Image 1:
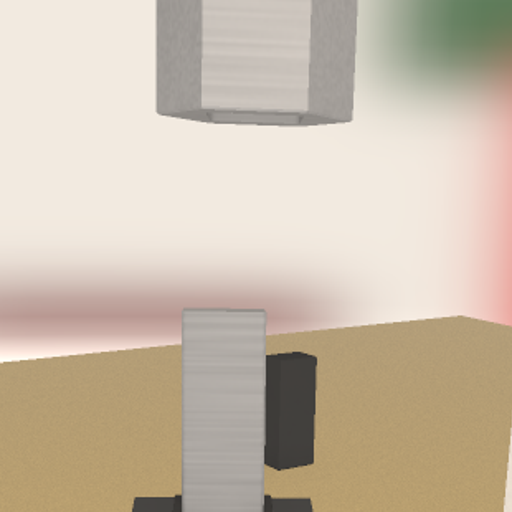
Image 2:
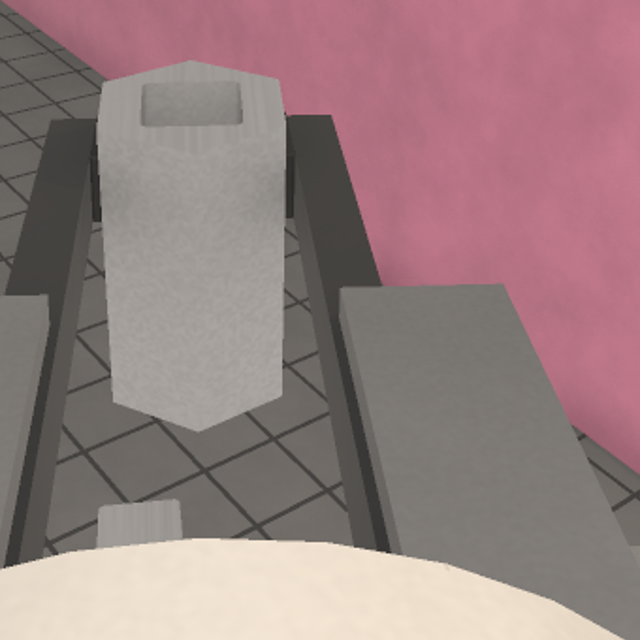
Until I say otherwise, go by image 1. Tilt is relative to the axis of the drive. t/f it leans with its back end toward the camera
true
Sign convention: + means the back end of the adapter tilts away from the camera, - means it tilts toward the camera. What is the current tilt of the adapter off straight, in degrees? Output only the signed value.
-3
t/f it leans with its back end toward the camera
true
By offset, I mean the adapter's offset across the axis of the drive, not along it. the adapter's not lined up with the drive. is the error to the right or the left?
to the right
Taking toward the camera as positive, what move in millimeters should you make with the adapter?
-10.7 mm
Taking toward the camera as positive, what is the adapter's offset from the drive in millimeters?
10.7 mm
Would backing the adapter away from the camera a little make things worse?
No
